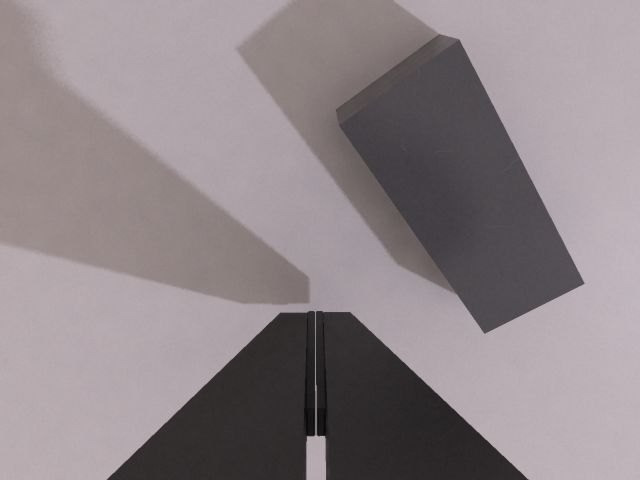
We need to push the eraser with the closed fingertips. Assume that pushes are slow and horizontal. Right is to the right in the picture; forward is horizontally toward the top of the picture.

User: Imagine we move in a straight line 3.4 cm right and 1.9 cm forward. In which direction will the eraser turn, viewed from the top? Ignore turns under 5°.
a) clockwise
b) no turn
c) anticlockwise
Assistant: c
